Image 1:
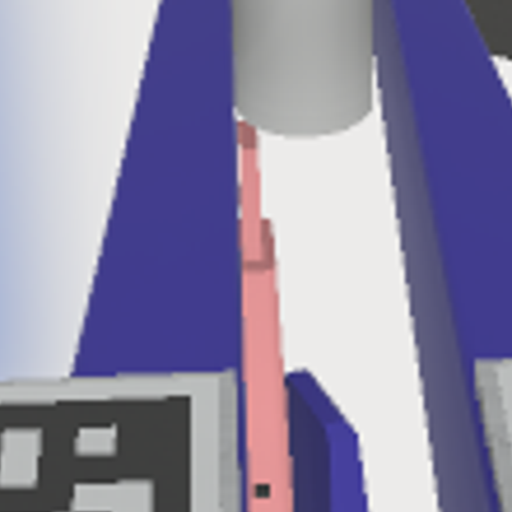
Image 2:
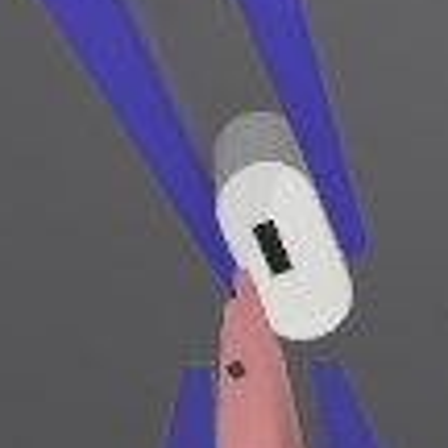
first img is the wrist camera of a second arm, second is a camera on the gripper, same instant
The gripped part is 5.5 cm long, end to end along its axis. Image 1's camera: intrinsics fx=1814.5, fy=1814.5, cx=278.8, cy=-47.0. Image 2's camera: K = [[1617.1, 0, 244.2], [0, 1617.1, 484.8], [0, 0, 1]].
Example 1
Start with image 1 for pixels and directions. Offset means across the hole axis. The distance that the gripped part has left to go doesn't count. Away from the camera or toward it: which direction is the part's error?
Away from the camera.
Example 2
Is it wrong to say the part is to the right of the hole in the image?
Yes
